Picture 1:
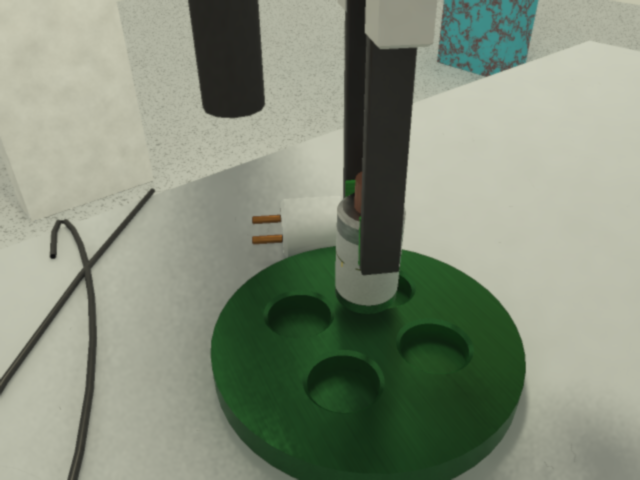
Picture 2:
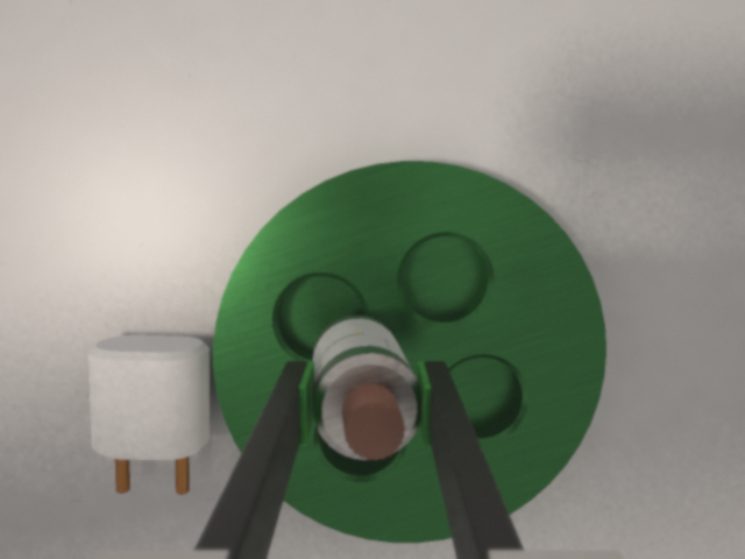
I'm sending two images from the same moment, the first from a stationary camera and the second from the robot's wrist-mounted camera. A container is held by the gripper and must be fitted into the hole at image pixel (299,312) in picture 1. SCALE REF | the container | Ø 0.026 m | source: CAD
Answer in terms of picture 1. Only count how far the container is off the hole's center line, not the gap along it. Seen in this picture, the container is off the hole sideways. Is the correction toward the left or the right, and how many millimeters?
Toward the left, 28.2 mm

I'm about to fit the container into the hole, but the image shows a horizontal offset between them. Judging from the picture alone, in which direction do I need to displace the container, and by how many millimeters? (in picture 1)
Left, 28.2 mm.

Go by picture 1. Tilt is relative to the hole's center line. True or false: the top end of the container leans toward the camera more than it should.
True

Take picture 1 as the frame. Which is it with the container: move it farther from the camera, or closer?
Move it closer to the camera, 6.1 mm.
